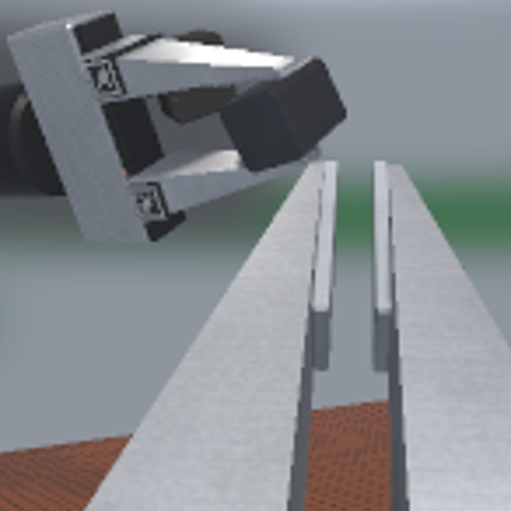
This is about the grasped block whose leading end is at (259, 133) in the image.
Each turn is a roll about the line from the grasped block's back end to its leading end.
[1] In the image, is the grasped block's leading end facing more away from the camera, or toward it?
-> Toward

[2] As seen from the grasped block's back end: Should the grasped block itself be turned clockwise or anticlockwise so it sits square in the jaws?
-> Anticlockwise
